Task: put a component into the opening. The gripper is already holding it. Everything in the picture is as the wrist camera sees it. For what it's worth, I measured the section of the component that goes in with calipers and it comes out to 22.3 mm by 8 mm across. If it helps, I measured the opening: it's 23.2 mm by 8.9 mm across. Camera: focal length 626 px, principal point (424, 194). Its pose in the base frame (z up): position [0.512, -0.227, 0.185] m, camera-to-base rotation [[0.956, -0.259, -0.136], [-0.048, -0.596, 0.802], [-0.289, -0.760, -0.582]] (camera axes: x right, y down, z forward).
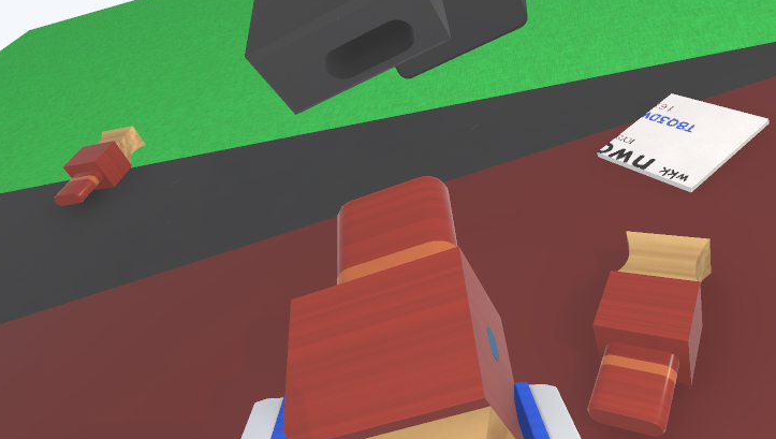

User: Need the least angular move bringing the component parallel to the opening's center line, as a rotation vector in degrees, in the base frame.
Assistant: [0, 0, 0]
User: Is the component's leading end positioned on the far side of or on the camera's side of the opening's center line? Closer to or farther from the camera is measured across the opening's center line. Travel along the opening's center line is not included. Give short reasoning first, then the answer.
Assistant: Tip at (392, 201), opening at (369, 50)
Gap along the axis ≈ 43.5 mm
Pushed straight in, it lands at (380, 68)
Its miss has a component of 18.7 px away from the camera
Scale that way ≈ 3.58 px/mm
Offset = 18.7 / 3.58 = 5.2 mm
Final answer: Far side
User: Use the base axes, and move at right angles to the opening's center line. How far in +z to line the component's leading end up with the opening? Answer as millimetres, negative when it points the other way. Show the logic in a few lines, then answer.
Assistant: Move right ≈ -2.3 mm, along [0.96, 0.05, -0.26]
Move away from the camera ≈ -5.2 mm, along [-0.27, 0.18, -0.95]
z: -2.3 × -0.26 + -5.2 × -0.95 = 5.5 mm
Final answer: 5.5
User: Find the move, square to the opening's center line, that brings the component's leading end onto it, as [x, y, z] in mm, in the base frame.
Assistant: [-0.8, -1.0, 5.6]
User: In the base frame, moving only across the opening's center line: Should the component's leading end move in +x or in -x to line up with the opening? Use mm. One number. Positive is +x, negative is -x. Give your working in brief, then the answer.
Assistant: Move right ≈ -2.3 mm, along [0.96, 0.05, -0.26]
Move away from the camera ≈ -5.2 mm, along [-0.27, 0.18, -0.95]
x: -2.3 × 0.96 + -5.2 × -0.27 = -0.8 mm
Final answer: -0.8
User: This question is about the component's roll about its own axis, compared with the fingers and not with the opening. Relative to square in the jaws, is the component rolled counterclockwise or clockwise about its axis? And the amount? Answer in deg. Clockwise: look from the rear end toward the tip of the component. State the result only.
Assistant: 22 degrees counterclockwise
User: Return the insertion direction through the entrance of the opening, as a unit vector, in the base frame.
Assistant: [0.00, 0.98, 0.18]
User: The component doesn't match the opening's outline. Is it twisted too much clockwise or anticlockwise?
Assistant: clockwise
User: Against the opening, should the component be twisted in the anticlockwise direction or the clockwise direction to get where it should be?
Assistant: anticlockwise
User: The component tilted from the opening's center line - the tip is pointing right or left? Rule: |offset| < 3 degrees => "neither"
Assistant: neither
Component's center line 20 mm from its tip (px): (399, 287)
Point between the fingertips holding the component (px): (407, 401)
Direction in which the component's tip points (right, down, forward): [-0.09, -0.72, 0.69]
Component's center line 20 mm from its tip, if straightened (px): (399, 287)
